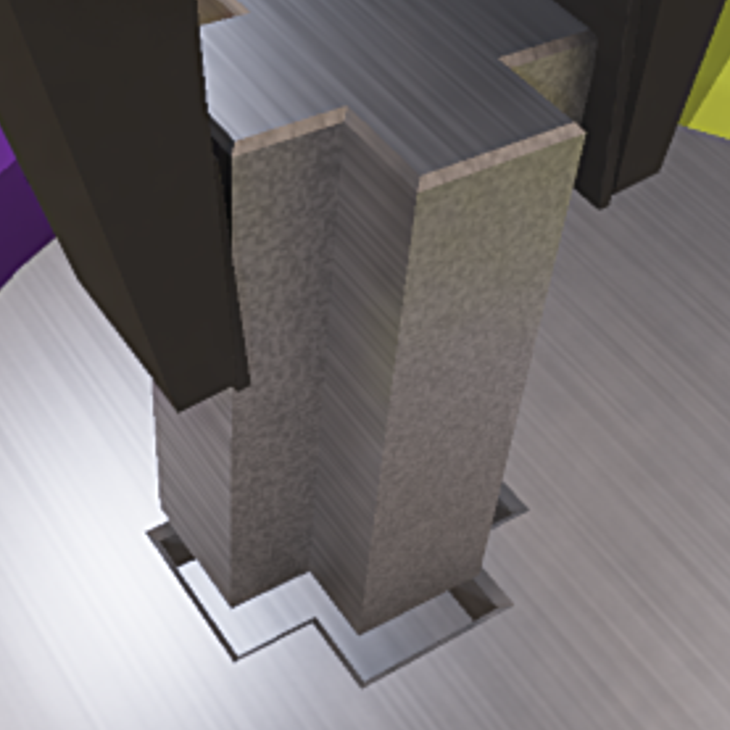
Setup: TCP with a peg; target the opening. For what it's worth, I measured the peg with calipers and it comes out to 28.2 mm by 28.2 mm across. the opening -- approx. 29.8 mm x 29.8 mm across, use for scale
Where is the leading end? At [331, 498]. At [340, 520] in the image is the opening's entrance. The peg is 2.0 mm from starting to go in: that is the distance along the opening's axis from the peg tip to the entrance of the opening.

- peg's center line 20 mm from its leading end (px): [345, 339]
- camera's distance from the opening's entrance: 12.2 cm
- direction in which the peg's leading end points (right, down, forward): [-0.09, 0.65, 0.76]
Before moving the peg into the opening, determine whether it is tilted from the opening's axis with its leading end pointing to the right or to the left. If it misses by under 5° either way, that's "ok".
ok
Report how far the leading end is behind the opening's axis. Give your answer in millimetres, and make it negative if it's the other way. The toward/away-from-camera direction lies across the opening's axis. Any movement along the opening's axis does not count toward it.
0.9
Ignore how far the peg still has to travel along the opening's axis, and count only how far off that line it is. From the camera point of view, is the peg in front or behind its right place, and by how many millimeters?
Behind, 0.9 mm
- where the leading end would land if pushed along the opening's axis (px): [330, 512]
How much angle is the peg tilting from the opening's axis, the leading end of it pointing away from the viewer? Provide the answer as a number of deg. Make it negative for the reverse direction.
-1
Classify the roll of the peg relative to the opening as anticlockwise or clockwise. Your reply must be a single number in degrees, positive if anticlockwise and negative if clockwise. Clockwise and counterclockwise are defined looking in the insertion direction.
0
